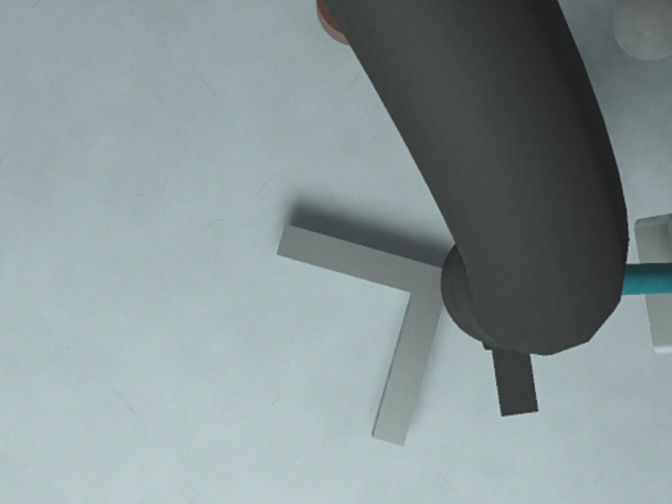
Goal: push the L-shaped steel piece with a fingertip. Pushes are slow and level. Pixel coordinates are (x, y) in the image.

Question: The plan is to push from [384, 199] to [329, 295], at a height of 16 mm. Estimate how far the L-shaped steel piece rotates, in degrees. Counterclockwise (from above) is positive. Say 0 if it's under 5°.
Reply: 31

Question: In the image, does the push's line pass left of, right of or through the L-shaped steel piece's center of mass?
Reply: Left of it

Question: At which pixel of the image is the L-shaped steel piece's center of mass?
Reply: [383, 311]

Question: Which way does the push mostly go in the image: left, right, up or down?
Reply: down
